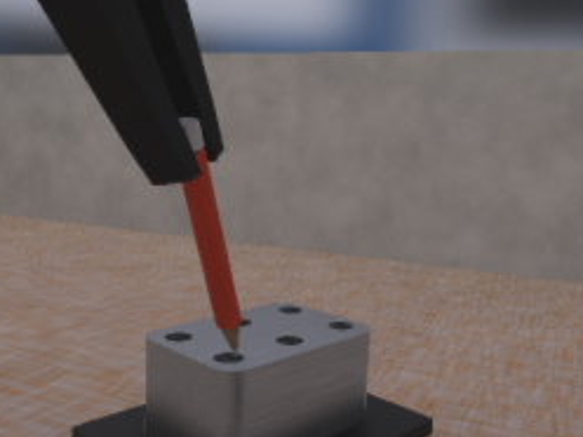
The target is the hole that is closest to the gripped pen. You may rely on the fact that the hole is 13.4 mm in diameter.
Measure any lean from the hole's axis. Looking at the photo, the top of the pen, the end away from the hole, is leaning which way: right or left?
left

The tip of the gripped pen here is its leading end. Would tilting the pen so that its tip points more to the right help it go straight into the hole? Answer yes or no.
no

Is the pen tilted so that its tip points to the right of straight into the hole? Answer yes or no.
yes

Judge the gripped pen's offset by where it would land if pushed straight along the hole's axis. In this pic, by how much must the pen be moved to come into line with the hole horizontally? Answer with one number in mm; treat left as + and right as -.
+3.3 mm

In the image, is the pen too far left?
No

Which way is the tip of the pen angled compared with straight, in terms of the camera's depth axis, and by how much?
Away from the camera, 21°
